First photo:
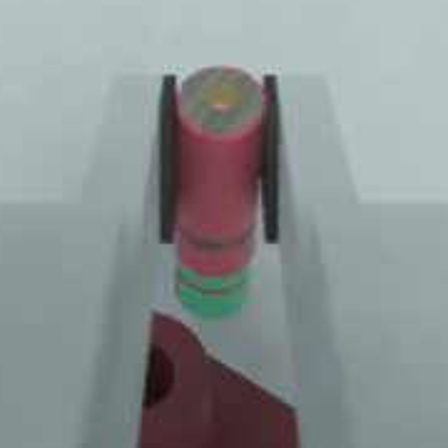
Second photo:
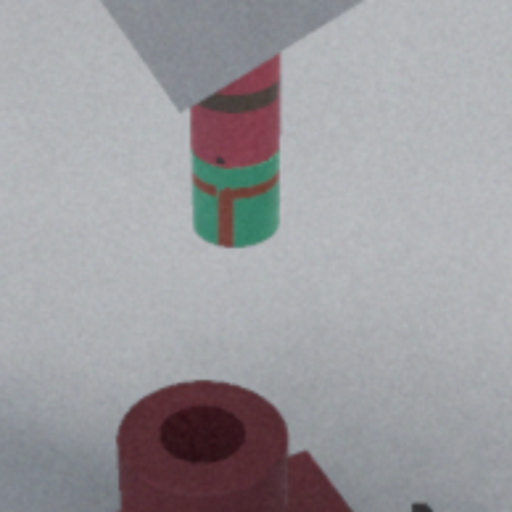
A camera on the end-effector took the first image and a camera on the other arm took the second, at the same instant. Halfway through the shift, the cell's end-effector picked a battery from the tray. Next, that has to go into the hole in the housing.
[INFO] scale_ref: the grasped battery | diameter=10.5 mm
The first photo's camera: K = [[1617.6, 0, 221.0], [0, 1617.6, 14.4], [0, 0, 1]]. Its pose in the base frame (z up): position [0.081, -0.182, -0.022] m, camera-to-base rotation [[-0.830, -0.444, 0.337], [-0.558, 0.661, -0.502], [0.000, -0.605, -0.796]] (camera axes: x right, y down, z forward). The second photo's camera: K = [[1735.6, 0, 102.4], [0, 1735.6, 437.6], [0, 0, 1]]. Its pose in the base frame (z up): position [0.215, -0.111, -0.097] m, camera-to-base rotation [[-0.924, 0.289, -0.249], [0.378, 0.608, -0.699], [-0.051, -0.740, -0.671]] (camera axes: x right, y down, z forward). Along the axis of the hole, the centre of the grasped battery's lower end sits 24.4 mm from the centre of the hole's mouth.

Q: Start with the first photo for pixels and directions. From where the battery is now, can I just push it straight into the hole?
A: No. Shift the battery 11.4 mm to the left and 1.1 mm nearer to the camera. Then guide it straight in.
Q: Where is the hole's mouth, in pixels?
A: [137, 375]
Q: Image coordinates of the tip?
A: [213, 286]
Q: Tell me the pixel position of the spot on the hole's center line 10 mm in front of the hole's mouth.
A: [134, 345]
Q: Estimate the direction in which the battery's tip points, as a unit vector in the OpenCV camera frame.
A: [-0.03, 0.62, 0.78]
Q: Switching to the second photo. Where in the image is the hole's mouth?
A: [202, 434]
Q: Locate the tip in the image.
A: [235, 226]
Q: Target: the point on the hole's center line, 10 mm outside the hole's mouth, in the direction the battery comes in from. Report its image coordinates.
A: [201, 373]
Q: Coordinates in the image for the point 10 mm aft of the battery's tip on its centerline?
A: [235, 154]
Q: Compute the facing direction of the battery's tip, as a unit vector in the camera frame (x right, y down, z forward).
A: [0.05, 0.76, 0.65]
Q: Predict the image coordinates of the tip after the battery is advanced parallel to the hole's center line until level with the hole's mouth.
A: [235, 379]
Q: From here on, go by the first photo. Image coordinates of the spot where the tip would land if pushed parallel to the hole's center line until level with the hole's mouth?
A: [213, 364]
